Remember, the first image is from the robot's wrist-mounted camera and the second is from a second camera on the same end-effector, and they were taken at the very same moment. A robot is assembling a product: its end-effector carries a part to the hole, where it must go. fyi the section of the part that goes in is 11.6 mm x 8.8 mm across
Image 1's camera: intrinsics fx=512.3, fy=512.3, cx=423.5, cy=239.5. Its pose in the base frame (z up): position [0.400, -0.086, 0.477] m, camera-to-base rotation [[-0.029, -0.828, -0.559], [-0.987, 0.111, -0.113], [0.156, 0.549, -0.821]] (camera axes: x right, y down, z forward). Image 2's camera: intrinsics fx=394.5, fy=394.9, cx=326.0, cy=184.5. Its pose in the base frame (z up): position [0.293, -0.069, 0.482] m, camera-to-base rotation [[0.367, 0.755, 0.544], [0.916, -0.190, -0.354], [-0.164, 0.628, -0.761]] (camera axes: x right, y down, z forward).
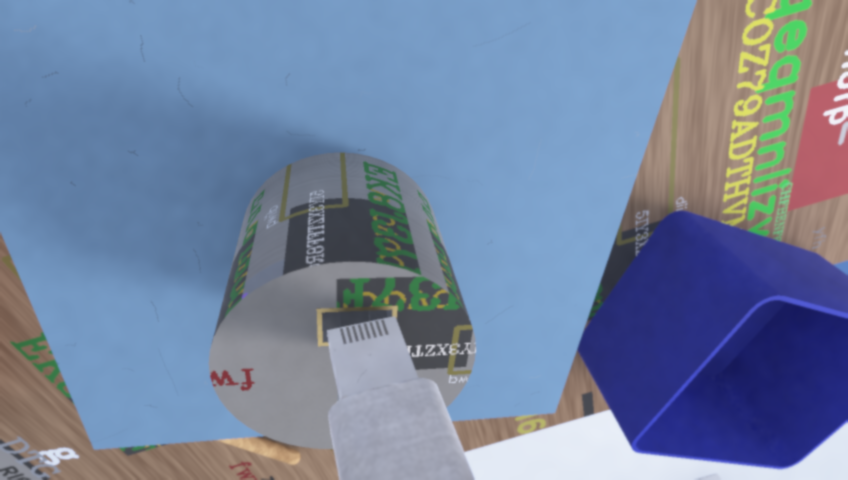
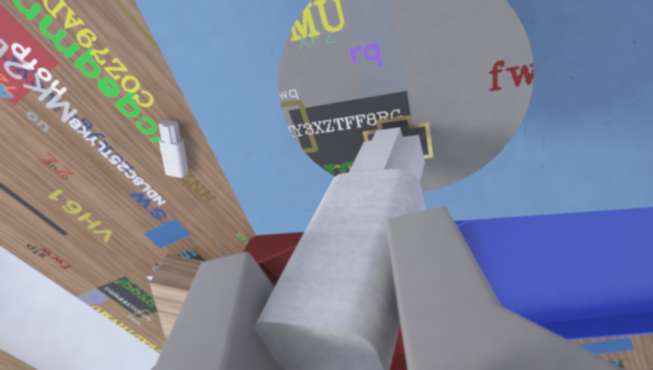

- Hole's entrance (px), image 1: (357, 326)
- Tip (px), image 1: (362, 335)
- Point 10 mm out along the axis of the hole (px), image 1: (360, 369)
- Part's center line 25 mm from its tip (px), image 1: (401, 469)
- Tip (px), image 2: (394, 151)
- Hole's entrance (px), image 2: (398, 144)
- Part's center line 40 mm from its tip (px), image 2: (335, 308)
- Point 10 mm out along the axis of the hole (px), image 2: (396, 172)
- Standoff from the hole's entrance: 2.4 mm
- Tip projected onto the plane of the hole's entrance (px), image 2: (394, 145)
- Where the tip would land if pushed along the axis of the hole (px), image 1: (361, 325)
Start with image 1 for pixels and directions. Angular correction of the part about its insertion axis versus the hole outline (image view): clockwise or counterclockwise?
clockwise
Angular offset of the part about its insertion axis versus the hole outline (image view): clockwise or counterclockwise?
counterclockwise
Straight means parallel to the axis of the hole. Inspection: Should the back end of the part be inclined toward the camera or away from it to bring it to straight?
The back end should be inclined 3.8° toward the camera.
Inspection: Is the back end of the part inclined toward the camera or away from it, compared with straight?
The back end is inclined 3.8° away from the camera.
